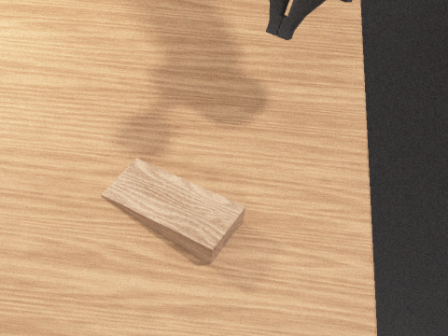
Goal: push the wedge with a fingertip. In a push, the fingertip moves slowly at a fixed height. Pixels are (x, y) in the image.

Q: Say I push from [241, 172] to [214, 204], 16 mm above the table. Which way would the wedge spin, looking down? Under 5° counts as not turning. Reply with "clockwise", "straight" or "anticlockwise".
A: clockwise
